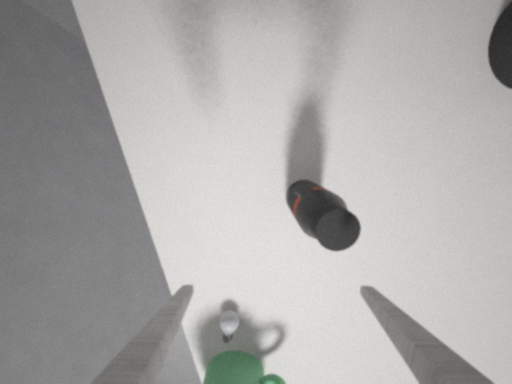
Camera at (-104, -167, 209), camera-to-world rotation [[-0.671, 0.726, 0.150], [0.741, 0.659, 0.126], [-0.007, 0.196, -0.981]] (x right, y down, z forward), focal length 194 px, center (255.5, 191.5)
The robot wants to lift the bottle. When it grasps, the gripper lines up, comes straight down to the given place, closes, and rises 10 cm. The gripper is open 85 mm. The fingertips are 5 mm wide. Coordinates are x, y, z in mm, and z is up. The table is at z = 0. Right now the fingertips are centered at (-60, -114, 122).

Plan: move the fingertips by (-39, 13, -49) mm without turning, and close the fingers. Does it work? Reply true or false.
true

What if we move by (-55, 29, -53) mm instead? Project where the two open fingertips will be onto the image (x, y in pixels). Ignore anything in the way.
(291, 215) and (403, 215)

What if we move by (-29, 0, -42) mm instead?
(238, 220) and (359, 220)
